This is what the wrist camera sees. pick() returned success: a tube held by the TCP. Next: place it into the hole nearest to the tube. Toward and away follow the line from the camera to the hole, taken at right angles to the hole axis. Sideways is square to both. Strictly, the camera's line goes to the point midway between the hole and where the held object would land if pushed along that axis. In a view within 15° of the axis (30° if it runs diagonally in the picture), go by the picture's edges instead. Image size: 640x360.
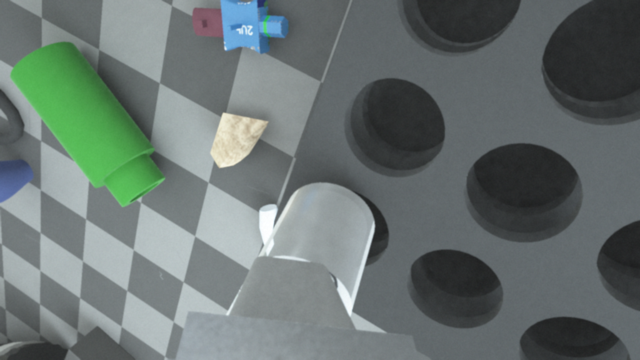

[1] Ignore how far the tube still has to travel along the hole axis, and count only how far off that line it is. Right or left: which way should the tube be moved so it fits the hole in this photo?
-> right

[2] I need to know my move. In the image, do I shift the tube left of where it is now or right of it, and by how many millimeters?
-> Right of it, 5.4 mm

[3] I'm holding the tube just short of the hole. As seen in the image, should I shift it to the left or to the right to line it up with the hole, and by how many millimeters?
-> To the right, 5.4 mm

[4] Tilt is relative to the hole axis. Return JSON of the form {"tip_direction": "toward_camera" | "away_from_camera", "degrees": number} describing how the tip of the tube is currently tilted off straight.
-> {"tip_direction": "toward_camera", "degrees": 5}

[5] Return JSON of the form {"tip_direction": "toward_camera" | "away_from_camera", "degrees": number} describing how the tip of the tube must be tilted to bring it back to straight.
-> {"tip_direction": "away_from_camera", "degrees": 5}

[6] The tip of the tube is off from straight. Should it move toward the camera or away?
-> away

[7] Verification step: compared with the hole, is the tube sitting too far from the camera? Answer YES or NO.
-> NO

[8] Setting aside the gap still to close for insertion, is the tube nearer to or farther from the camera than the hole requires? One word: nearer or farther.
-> nearer

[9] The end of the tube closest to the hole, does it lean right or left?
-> It leans left.
